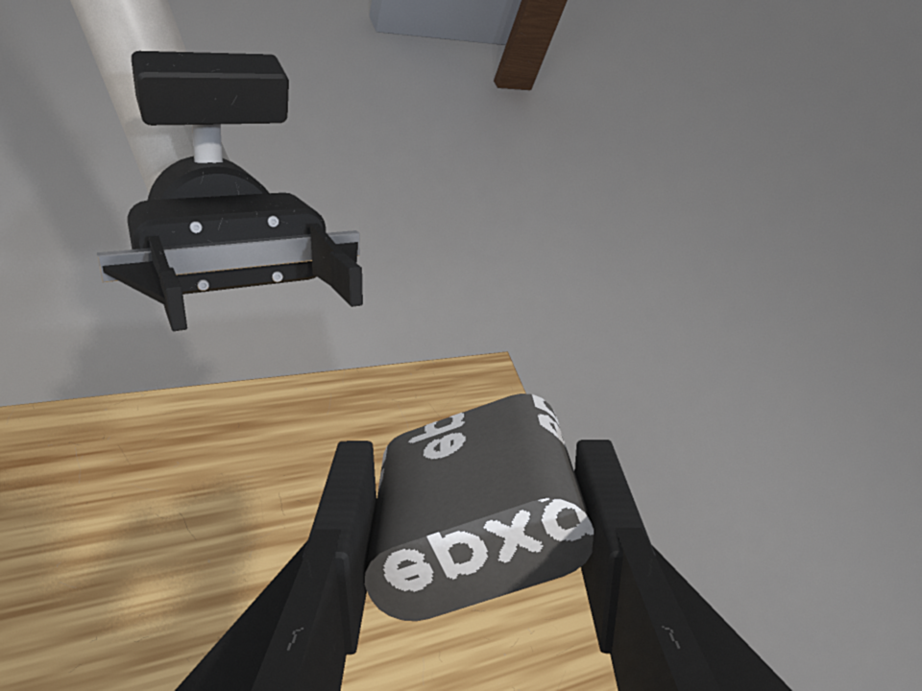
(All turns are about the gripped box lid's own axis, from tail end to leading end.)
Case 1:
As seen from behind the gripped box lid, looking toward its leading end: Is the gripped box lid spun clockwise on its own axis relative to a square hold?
No
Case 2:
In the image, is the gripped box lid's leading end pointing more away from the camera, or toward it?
Away
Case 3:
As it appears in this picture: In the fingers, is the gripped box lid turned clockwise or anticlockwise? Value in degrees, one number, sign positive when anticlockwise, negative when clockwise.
+20.6
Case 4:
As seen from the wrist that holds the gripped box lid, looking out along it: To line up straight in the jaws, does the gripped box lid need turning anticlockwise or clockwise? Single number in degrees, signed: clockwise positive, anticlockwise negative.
+20.6
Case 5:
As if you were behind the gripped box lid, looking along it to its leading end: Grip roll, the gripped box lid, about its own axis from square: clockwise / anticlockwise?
Anticlockwise
